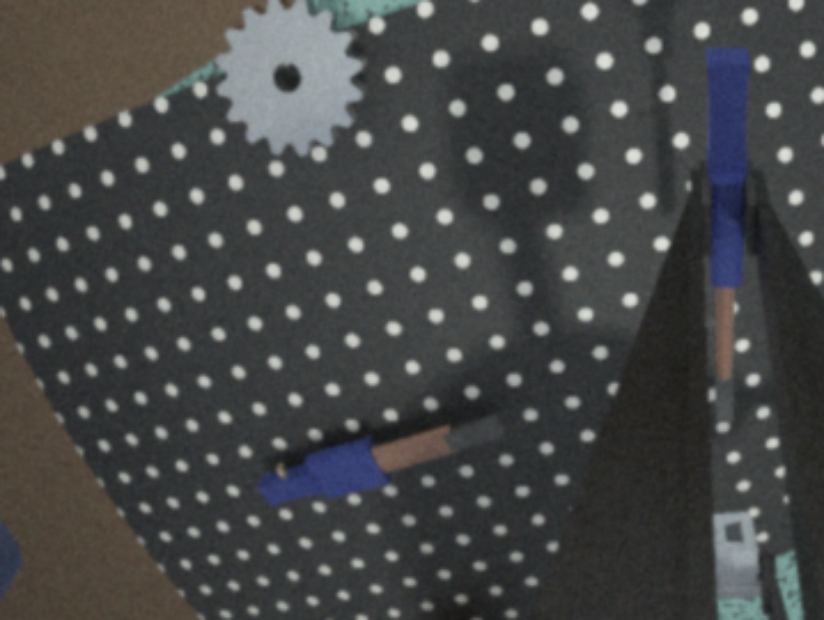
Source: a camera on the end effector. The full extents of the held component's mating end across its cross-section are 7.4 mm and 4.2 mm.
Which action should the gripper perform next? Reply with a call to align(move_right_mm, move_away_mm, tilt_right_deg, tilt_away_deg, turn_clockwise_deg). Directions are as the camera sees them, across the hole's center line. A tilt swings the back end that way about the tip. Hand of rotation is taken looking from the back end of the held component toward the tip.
align(3.1, 0.2, 0, 2, -5)

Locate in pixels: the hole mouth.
(733, 532)

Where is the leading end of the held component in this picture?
(723, 412)

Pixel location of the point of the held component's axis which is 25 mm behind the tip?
(724, 339)

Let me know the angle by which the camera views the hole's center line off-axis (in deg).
38

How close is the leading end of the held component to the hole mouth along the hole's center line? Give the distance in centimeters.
5.09 cm

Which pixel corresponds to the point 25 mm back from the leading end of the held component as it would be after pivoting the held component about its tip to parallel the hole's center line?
(724, 337)

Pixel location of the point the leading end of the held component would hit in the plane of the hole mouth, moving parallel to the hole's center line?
(723, 532)
